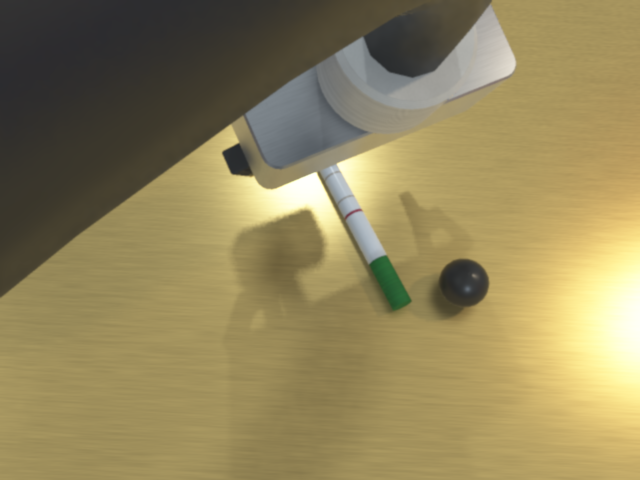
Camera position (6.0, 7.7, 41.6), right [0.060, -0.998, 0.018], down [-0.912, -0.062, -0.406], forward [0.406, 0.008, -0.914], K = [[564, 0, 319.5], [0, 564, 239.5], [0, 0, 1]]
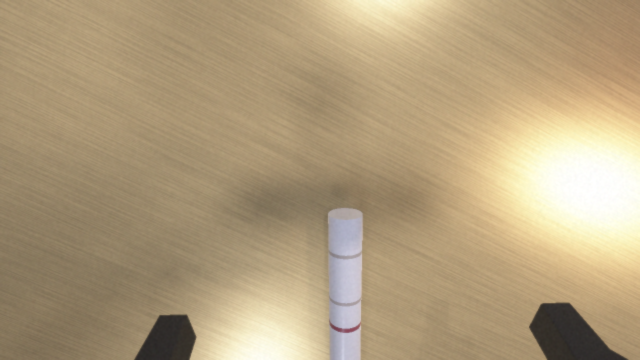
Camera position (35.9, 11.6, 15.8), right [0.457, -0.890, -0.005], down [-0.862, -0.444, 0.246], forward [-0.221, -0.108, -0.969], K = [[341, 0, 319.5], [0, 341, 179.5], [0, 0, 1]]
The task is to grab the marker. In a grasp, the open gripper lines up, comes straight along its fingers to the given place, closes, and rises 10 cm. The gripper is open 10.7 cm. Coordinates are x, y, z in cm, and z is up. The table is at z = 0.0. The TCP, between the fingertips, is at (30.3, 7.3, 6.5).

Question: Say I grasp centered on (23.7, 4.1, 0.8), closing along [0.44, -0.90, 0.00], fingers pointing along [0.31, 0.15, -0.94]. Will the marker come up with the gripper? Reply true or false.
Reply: true
